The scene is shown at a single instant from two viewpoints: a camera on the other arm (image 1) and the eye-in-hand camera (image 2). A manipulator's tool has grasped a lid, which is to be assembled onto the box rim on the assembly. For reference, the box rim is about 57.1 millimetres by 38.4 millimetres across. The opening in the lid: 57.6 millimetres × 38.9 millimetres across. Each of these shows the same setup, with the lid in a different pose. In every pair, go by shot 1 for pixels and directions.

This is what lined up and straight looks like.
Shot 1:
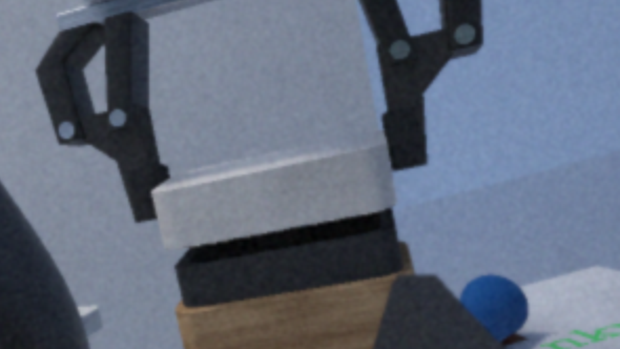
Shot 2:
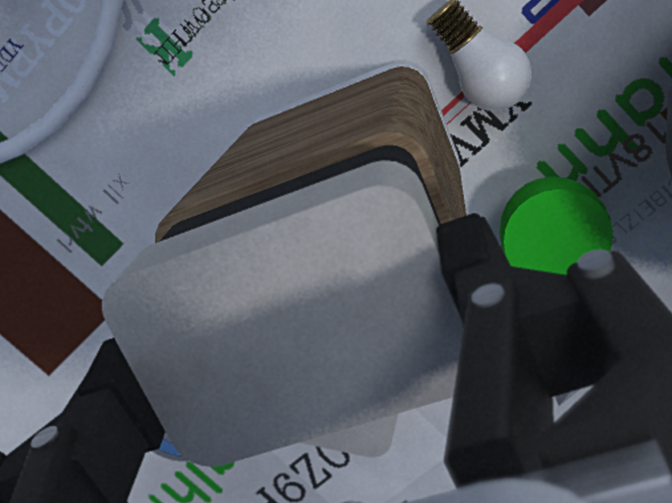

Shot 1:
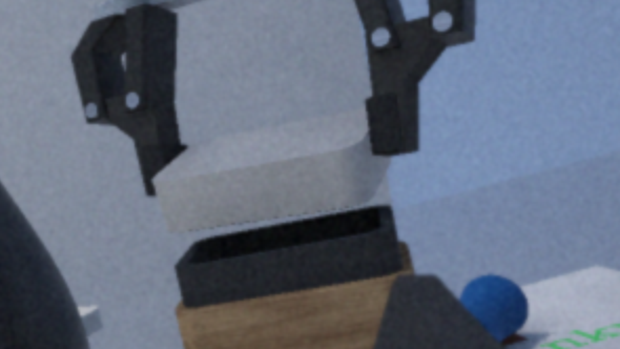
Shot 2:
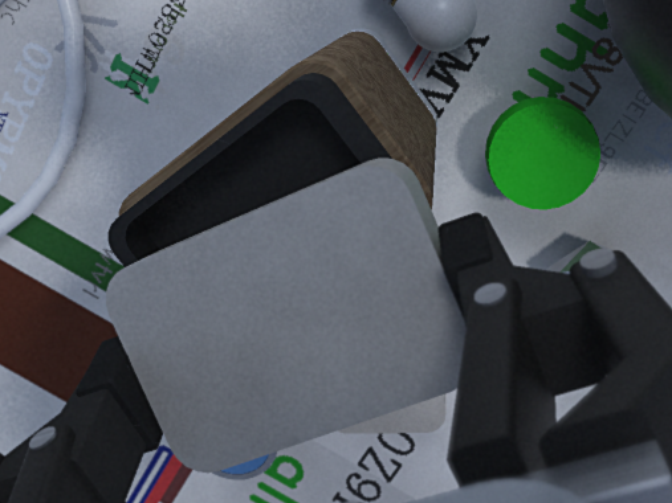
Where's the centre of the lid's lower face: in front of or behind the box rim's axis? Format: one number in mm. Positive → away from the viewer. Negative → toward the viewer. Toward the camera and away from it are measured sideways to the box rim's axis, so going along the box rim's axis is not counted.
15.9
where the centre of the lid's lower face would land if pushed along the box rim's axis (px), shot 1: (284, 224)
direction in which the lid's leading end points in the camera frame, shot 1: [0.29, 0.90, 0.33]

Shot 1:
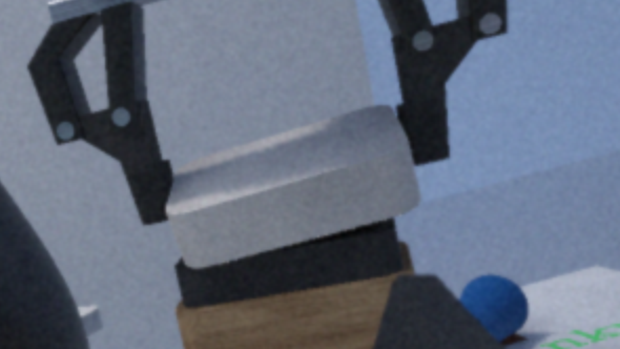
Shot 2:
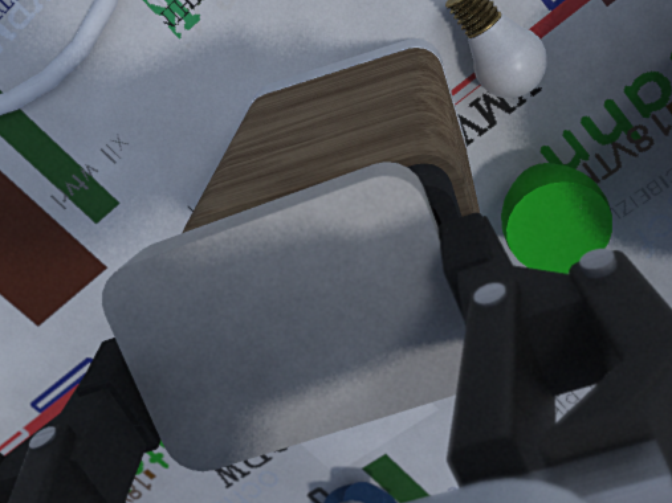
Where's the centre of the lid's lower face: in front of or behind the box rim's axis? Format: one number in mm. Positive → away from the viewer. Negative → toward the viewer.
-5.7
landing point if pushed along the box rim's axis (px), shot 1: (302, 235)
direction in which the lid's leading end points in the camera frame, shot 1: [0.34, 0.86, 0.38]

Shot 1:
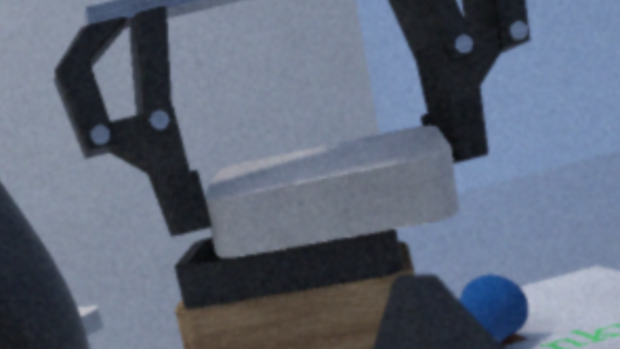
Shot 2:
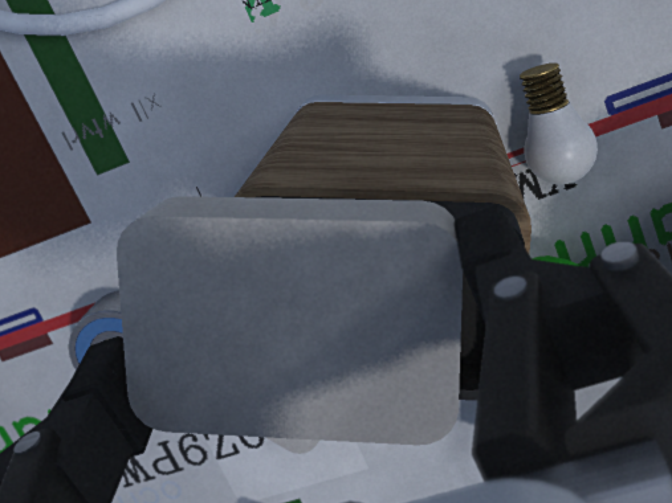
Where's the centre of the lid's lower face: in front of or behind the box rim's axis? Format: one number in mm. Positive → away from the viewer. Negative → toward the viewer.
-3.6
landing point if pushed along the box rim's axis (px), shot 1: (334, 227)
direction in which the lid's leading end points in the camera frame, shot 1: [0.25, 0.93, 0.28]

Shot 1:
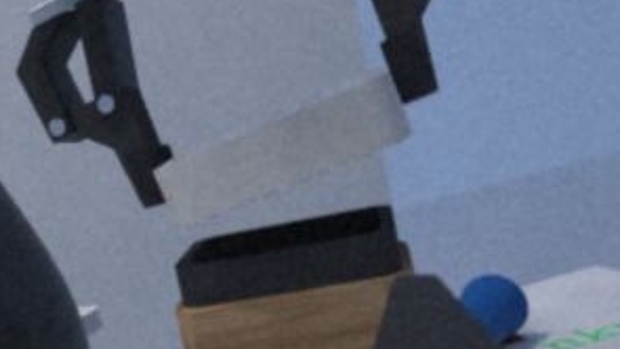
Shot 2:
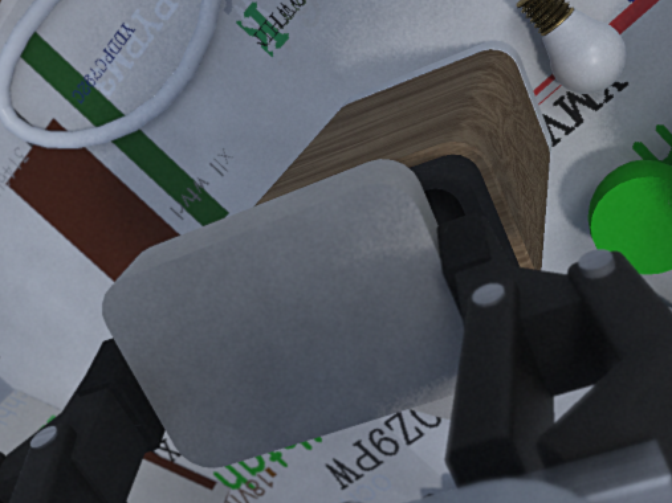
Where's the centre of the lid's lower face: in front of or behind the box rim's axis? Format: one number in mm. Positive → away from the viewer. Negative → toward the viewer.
-10.1
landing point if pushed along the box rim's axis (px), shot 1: (307, 238)
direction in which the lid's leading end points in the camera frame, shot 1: [0.41, 0.90, 0.16]
